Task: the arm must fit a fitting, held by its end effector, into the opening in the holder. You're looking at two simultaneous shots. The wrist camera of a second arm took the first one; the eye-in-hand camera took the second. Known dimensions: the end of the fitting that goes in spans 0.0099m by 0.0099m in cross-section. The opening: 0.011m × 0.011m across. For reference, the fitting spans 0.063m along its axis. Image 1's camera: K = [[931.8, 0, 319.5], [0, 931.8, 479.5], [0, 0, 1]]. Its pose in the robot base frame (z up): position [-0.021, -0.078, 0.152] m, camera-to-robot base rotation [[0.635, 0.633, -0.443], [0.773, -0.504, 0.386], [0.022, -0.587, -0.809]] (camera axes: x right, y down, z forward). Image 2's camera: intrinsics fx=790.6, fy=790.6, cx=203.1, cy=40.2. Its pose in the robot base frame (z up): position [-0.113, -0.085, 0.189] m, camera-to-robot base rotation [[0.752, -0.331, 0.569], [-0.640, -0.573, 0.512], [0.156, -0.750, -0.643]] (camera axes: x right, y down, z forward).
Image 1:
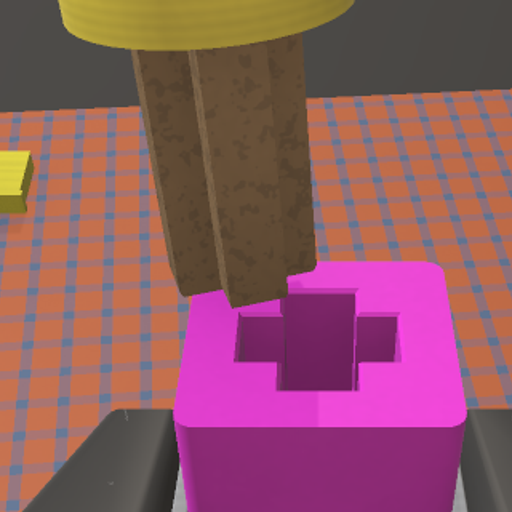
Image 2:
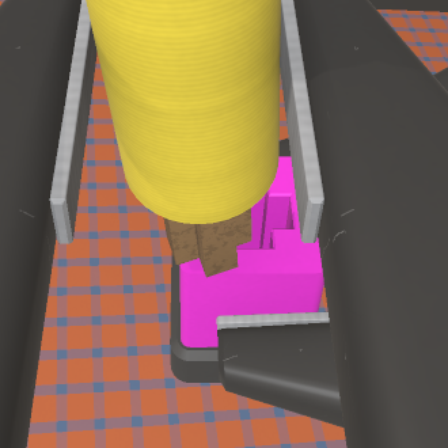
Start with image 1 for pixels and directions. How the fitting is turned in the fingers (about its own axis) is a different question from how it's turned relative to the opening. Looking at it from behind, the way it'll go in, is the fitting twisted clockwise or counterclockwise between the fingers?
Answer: counterclockwise

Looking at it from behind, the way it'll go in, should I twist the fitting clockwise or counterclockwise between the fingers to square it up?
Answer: clockwise

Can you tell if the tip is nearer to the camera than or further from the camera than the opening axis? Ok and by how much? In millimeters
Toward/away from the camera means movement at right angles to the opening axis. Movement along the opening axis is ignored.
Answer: 5.8 mm further

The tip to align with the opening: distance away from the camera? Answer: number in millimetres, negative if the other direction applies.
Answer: -5.8

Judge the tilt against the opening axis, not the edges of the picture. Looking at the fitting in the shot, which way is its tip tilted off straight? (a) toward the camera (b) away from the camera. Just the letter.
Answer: a

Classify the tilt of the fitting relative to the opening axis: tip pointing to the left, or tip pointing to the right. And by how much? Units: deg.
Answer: 2.9° right

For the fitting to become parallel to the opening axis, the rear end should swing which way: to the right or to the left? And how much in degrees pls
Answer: 2.9° right

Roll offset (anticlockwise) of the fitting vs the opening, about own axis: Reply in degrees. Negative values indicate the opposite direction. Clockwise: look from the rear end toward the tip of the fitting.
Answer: 17.3

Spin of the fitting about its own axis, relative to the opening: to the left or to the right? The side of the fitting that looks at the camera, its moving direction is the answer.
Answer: right

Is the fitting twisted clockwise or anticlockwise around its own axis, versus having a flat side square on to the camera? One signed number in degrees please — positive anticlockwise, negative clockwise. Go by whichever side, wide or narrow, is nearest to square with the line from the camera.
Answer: 10.2

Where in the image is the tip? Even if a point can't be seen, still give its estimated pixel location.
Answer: (243, 271)

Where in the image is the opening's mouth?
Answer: (319, 336)

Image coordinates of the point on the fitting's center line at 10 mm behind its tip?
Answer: (226, 133)

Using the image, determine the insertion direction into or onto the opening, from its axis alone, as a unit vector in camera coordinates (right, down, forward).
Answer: [0.00, 0.70, 0.72]

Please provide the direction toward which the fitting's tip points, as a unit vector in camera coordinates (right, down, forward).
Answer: [0.06, 0.75, 0.66]

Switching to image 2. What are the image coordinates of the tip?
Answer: (209, 240)

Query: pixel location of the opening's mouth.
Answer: (250, 211)

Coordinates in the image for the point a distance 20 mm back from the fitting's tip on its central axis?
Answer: (199, 142)

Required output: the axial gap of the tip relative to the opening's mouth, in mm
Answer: 1.6

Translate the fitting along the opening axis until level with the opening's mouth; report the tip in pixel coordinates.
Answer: (209, 247)

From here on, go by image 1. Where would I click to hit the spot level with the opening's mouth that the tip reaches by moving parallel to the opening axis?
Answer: (244, 289)

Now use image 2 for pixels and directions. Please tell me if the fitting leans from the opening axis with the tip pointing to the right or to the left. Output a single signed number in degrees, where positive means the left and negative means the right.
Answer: -4.0

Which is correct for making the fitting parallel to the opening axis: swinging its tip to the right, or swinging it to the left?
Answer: left
